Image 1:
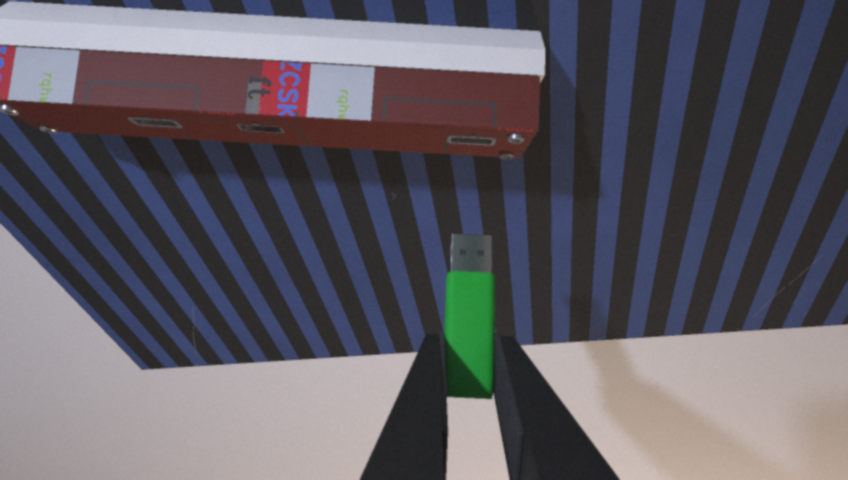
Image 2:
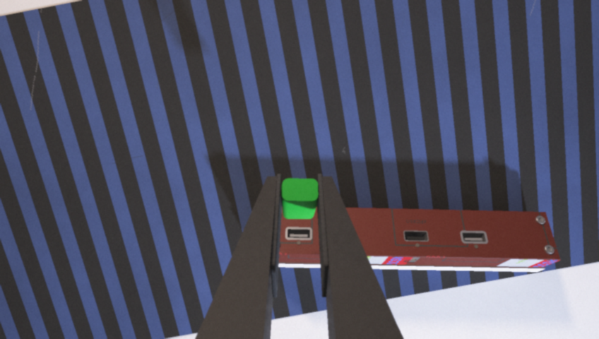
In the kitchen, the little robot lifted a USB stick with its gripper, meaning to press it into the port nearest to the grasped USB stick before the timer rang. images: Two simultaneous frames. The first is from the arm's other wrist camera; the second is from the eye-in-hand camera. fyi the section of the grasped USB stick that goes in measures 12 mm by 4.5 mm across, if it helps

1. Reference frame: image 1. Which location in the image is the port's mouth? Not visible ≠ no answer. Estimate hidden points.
[471, 140]

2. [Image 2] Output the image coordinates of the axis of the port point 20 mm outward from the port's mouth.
[300, 221]

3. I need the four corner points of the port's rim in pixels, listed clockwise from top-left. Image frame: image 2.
[287, 228], [310, 229], [310, 238], [287, 237]

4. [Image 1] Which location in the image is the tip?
[471, 236]

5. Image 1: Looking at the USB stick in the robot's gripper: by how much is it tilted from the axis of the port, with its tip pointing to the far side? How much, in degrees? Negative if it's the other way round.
10

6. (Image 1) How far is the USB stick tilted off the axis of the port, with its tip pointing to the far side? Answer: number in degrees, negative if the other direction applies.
10

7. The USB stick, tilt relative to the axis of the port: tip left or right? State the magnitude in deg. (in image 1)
1 degree left

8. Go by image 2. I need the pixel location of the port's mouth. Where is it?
[298, 233]

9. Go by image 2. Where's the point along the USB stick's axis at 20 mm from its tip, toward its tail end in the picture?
[298, 205]

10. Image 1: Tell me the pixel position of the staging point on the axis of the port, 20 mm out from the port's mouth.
[468, 204]

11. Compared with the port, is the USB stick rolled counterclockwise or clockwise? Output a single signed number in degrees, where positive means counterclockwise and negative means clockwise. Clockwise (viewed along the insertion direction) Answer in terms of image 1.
1

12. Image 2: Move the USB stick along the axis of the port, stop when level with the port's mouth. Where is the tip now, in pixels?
[296, 233]

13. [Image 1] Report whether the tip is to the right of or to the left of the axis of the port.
right

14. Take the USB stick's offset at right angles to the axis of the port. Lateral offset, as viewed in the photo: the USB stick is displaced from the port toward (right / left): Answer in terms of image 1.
Right

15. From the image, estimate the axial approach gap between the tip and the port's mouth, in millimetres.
29.8

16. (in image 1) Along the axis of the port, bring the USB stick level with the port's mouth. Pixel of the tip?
[475, 140]

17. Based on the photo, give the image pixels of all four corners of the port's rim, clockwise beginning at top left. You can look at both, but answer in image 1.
[451, 136], [492, 139], [490, 144], [450, 142]

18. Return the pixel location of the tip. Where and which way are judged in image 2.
[298, 214]

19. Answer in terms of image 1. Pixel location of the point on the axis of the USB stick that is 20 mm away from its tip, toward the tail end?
[469, 302]

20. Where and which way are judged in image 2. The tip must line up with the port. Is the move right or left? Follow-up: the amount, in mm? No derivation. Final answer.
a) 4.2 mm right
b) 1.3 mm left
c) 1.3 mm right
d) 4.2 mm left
c

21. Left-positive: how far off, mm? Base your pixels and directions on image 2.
1.3 mm
